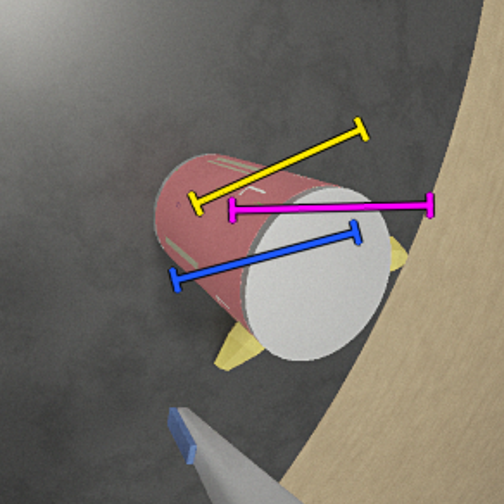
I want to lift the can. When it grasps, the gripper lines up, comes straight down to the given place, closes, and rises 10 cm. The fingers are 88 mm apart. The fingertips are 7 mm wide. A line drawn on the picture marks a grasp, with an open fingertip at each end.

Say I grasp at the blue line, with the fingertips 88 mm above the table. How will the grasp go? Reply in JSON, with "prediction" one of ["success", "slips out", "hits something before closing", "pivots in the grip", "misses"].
{"prediction": "success"}
